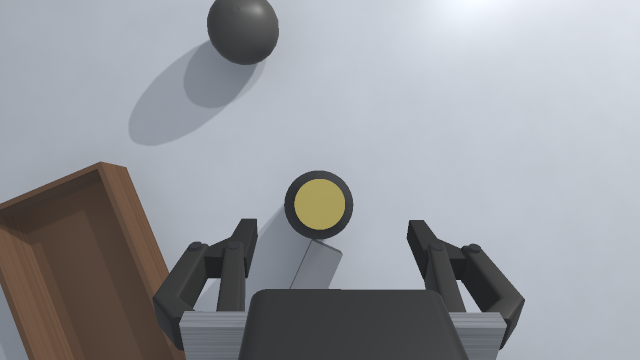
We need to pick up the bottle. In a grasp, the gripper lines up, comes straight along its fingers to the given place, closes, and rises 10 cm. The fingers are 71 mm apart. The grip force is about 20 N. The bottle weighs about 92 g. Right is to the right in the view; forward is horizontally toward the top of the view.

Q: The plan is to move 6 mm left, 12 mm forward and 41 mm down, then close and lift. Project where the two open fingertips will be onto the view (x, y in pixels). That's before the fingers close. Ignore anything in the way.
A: (257, 203) and (378, 205)

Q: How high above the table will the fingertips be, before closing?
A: 88 mm

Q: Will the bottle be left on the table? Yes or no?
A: No

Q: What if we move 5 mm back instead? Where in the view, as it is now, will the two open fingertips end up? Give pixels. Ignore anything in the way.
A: (257, 238) and (407, 239)

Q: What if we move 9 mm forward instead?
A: (257, 208) and (407, 209)

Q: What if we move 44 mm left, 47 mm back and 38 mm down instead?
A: (187, 308) and (313, 309)

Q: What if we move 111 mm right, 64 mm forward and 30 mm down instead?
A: (461, 113) and (583, 115)

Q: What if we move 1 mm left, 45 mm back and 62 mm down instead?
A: (270, 294) and (382, 294)

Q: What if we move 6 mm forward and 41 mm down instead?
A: (268, 213) and (389, 214)

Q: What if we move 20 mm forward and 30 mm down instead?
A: (265, 188) and (392, 189)

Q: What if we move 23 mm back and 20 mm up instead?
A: (249, 286) and (421, 287)
